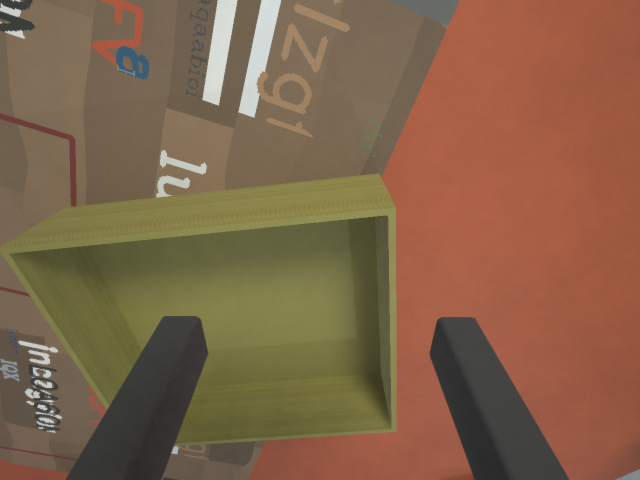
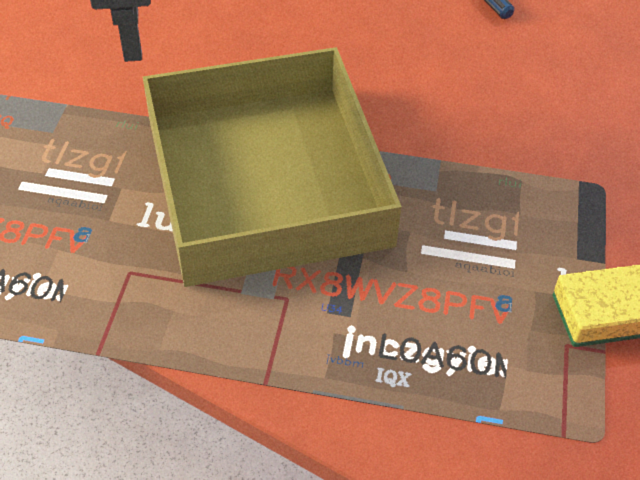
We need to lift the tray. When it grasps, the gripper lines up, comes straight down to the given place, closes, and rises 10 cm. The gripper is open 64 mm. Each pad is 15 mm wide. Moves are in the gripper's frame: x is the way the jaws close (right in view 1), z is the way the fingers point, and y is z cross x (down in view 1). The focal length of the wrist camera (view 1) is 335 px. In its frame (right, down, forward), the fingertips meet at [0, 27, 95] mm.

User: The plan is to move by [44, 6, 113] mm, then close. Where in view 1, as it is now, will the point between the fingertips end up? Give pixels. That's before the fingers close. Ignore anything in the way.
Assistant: [394, 202]

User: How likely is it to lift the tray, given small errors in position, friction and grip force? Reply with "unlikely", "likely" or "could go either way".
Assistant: unlikely

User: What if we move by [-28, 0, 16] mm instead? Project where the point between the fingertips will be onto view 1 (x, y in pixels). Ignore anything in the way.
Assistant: [231, 299]

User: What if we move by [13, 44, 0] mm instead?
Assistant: [356, 429]

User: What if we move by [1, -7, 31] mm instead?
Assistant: [321, 255]

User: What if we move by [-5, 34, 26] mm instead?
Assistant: [305, 350]

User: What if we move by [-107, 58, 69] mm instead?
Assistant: [123, 319]

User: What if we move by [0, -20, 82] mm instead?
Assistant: [319, 174]
